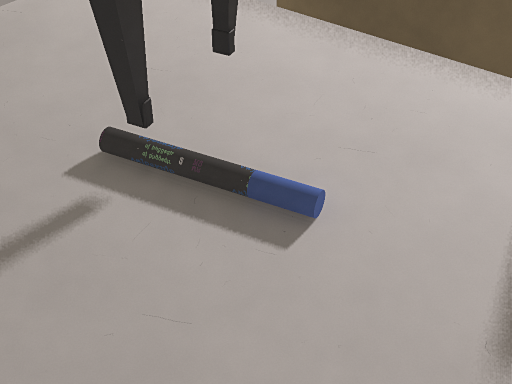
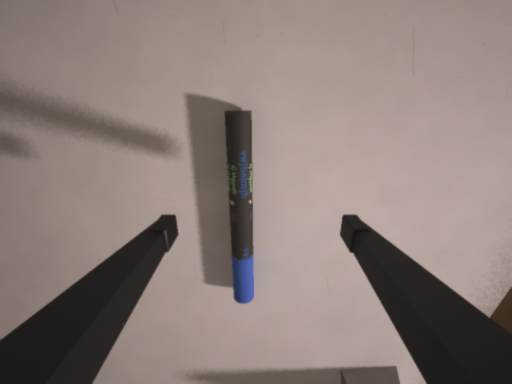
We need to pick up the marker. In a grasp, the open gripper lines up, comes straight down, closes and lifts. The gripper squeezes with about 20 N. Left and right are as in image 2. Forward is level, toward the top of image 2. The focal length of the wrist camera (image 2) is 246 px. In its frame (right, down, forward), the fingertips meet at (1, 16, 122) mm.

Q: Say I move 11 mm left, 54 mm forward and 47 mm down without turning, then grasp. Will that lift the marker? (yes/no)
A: yes
